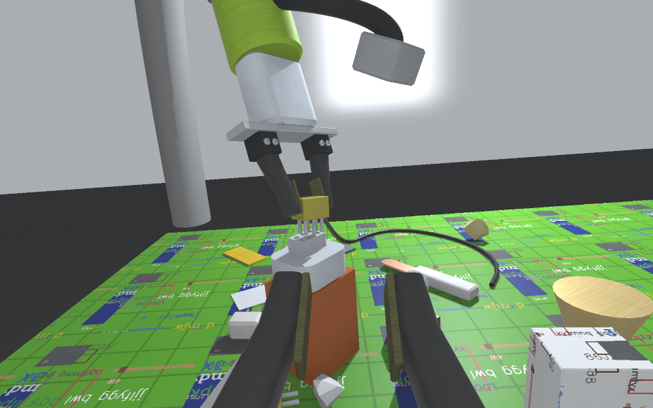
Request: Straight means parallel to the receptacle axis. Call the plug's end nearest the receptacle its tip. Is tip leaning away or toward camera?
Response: toward

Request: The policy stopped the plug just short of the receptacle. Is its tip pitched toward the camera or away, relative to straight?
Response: Its tip is pitched toward the camera.

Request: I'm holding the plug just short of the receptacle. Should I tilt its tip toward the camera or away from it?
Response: Away from the camera.

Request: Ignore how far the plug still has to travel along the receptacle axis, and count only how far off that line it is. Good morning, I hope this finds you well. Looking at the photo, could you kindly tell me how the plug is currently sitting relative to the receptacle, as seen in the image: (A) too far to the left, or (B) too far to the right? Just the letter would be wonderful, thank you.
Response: B

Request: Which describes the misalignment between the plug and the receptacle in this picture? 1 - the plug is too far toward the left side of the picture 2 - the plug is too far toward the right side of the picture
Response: 2
